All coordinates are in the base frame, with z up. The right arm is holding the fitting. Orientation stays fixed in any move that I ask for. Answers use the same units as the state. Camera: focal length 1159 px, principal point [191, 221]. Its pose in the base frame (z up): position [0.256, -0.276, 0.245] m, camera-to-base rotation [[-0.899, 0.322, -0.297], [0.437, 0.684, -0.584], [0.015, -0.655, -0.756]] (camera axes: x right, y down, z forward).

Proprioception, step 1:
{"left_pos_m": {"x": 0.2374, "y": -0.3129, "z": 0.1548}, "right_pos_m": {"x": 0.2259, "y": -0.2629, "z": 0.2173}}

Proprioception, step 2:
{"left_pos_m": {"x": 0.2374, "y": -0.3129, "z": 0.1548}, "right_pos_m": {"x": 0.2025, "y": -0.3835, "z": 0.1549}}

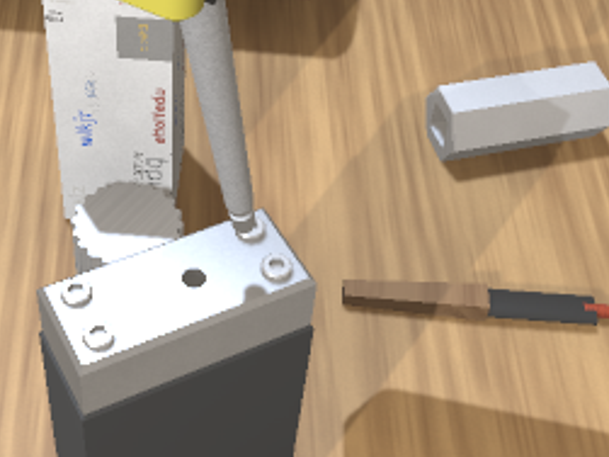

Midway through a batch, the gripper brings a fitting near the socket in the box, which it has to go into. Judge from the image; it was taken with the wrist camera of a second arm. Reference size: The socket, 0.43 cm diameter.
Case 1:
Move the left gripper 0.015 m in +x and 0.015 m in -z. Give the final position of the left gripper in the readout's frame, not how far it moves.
{"x": 0.2524, "y": -0.3129, "z": 0.1398}
